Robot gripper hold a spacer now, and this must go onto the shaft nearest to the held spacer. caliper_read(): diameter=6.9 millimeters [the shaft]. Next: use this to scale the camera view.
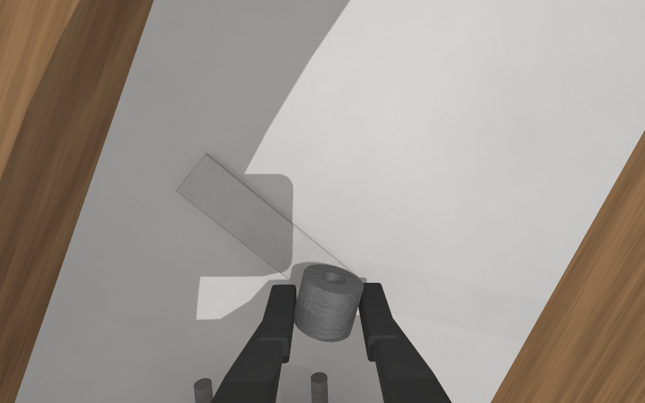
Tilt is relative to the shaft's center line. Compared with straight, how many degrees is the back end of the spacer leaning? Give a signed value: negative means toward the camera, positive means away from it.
-4°

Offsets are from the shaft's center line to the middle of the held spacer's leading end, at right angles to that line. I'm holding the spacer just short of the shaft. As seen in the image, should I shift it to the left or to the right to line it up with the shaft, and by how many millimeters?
To the left, 2.1 mm

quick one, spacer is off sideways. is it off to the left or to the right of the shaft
to the right

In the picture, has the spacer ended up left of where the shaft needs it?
No

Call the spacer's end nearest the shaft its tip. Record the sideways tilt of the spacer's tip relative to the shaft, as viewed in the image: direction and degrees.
Left, 15°

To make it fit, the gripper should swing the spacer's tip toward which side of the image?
Right
